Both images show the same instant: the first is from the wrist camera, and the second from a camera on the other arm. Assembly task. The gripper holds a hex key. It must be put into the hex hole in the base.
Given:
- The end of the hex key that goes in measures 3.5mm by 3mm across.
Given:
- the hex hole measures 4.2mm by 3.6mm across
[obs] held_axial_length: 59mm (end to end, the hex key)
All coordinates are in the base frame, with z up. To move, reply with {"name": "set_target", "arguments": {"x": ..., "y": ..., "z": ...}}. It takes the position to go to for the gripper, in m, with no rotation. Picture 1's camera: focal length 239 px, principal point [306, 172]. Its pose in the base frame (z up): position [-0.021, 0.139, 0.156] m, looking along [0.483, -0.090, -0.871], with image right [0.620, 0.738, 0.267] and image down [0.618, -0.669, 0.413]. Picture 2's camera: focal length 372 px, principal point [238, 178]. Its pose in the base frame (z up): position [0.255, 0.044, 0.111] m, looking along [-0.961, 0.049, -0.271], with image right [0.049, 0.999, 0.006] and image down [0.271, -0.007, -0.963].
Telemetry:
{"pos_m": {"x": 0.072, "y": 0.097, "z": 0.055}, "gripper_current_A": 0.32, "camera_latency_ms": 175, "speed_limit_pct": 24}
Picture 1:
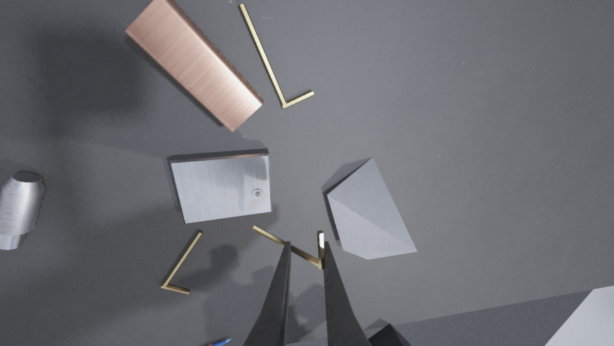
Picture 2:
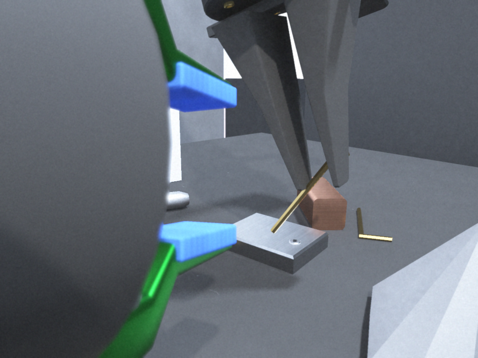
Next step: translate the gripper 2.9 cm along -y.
{"name": "set_target", "arguments": {"x": 0.072, "y": 0.068, "z": 0.055}}
